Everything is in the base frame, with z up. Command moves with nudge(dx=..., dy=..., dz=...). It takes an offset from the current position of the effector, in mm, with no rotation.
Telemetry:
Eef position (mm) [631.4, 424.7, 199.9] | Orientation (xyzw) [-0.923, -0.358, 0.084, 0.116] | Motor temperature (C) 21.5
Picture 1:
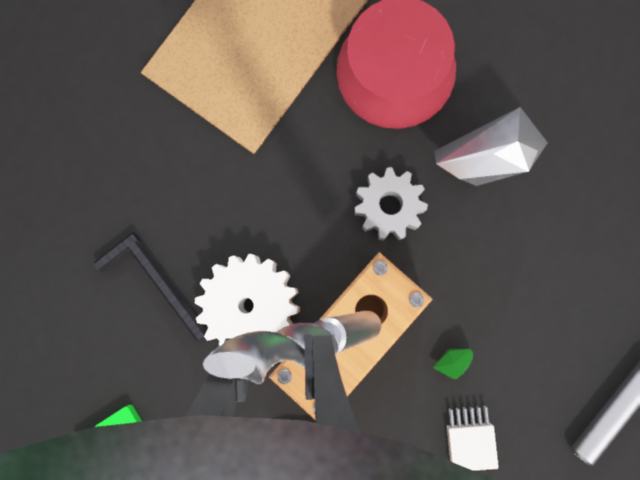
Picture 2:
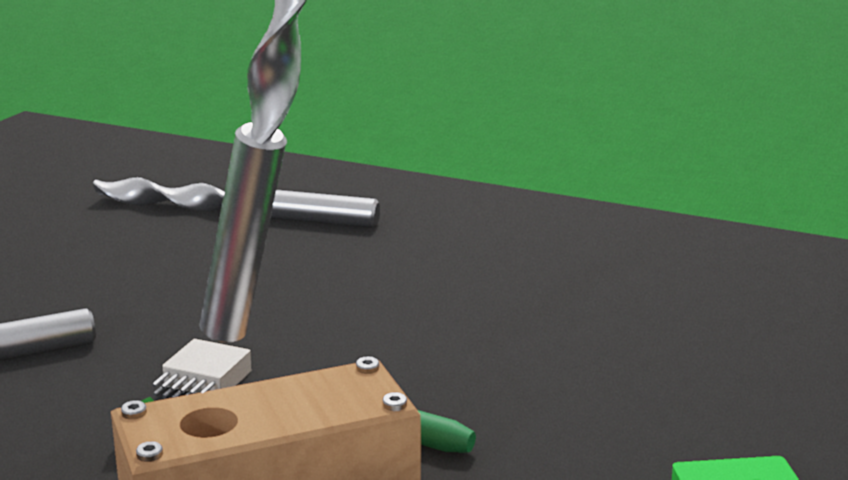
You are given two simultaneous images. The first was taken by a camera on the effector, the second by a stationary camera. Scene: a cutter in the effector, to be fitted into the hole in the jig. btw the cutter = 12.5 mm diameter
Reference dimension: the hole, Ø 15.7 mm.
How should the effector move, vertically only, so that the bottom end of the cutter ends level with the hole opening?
nudge(dx=0.0, dy=0.0, dz=-25.7)
